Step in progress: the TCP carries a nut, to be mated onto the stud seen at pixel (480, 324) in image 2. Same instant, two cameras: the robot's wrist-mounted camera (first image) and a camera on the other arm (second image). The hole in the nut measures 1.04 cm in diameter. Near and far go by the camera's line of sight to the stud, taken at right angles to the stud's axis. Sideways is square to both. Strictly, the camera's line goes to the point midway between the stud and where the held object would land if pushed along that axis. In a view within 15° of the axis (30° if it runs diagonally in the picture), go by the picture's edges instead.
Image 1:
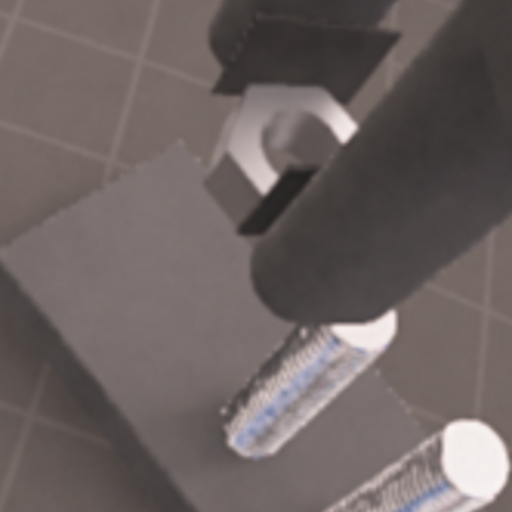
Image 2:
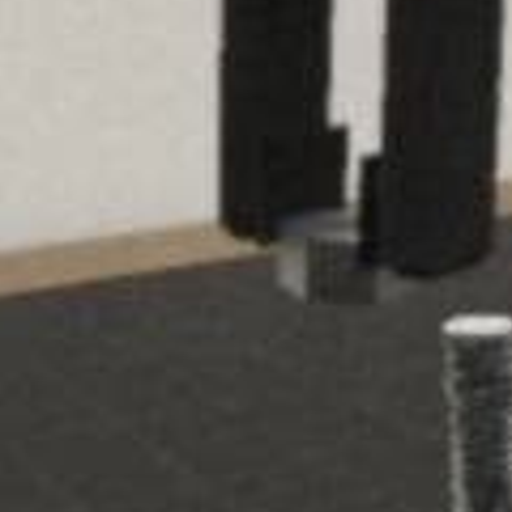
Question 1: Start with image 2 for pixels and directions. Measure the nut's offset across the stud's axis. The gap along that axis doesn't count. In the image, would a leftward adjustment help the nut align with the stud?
No
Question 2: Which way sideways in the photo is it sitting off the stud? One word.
left
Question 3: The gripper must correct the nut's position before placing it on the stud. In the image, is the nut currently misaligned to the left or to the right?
To the left
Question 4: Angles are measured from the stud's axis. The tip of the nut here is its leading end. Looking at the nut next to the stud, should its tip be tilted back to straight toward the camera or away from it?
Its tip should be tilted back toward the camera.
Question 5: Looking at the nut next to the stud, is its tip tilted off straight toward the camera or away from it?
Its tip is tilted off away from the camera.
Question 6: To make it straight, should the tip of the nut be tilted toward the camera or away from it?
The tip should be tilted 3° toward the camera.
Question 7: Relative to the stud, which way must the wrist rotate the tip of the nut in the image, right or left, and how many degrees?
Right, 5 degrees
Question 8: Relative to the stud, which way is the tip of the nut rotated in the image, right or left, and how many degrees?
Left, 5 degrees
